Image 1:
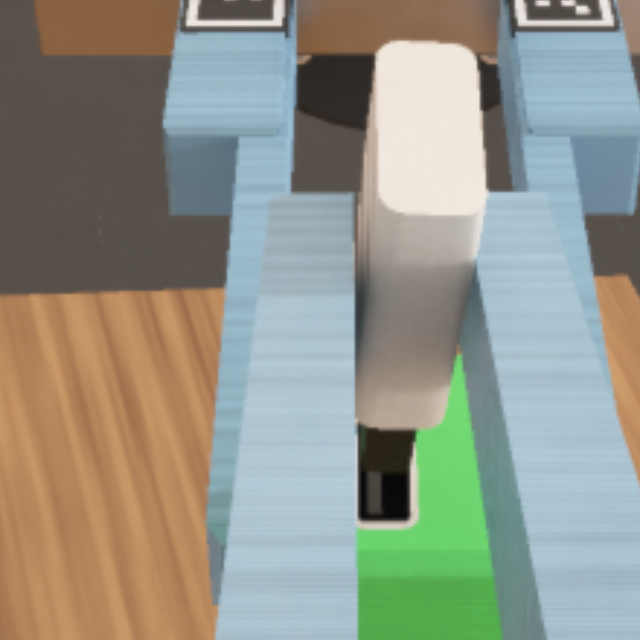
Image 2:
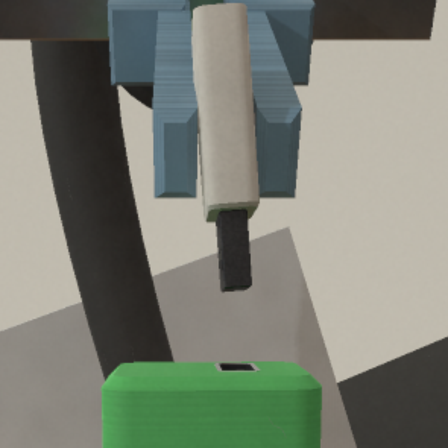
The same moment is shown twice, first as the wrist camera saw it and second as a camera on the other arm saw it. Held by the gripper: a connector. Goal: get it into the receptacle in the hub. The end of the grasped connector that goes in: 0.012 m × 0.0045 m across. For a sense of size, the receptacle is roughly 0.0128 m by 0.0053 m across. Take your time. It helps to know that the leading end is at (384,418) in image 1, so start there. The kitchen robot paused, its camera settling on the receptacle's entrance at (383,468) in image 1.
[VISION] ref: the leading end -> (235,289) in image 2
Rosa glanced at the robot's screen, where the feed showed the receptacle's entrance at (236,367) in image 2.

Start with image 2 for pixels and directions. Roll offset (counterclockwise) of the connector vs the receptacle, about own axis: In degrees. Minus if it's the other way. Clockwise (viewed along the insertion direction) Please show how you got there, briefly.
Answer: Across its leading end, its midline runs from (222,290) to (249,288)
Matched to the receptacle, that would run from (222,290) to (249,288)
So it's rolled about 0°
Answer: 0
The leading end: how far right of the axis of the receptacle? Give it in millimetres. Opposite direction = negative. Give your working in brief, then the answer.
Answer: Leading end at (235,289), receptacle at (236,367)
Gap along the axis ≈ 12.5 mm
Pushed straight in, it lands at (235,365)
Its miss has a component of 0.9 px left
Scale that way ≈ 6.02 px/mm
Offset = 0.9 / 6.02 = 0.1 mm
Answer: -0.1
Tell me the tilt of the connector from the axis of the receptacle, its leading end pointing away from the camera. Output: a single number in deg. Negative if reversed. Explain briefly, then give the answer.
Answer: Leading end at (235,289)
30 mm back along its center line: (222,98)
If it were straight, that would be at (237,95)
The difference has a component of 2.1 px farther from the camera
At about 1.26 px/mm, that's 2.1 / 1.26 = 1.7 mm
Its tail end leans asin(1.7 / 30) = 3° that way, so its leading end points closer to the camera
Answer: -3
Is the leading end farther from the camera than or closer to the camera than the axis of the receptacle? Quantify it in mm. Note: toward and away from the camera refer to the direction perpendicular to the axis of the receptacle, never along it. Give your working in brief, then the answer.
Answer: Image 2: leading end at (235,289), receptacle at (236,367)
Image 1: leading end at (384,418), receptacle at (383,468)
Let g be the gap along the axis, d the offset away from image 2's camera, and s the offset to the right in image 2
s ≈ -0.1 mm
In image 2 it looks 12.7 mm out along the axis: 1.0 g + 0.1 d = 12.7
In image 1 it looks 4.6 mm out along the axis: 0.57 g - 0.82 d + 0.03 s = 4.6
Solving: g = 12.4 mm, d = 3.0 mm
Answer: 3.0 mm farther
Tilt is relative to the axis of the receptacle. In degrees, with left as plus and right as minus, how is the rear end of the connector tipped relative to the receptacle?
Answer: +4°
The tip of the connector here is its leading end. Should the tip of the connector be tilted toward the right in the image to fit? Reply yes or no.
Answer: no
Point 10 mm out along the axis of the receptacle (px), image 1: (384,408)
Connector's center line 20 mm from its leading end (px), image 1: (404,290)
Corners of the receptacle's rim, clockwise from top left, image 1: (356,416), (407,416), (411,522), (357,522)
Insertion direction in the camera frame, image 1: [-0.01, 0.72, 0.69]
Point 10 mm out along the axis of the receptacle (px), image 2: (236,305)
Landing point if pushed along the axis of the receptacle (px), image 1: (383,493)
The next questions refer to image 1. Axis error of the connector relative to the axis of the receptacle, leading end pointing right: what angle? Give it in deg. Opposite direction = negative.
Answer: -4
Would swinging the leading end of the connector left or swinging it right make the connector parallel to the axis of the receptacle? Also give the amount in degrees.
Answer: 4° right
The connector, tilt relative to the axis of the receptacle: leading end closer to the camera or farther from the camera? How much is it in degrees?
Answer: 3° farther
